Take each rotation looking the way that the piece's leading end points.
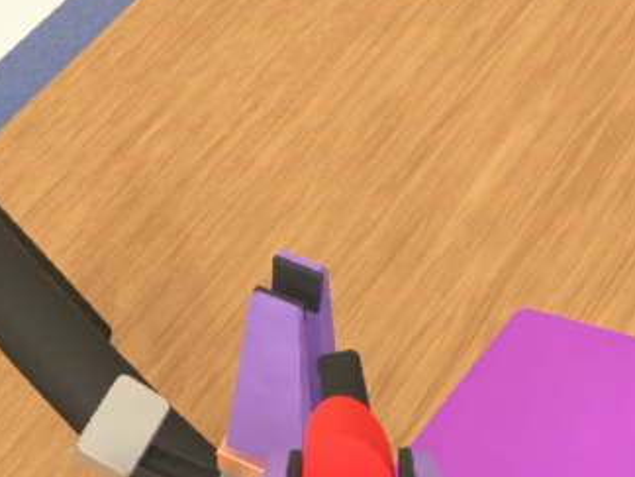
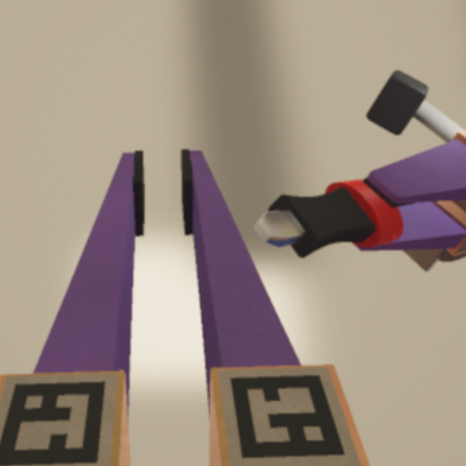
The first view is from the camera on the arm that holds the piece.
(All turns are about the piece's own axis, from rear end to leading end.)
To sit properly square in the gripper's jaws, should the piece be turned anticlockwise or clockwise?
Clockwise
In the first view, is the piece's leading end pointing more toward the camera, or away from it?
Away
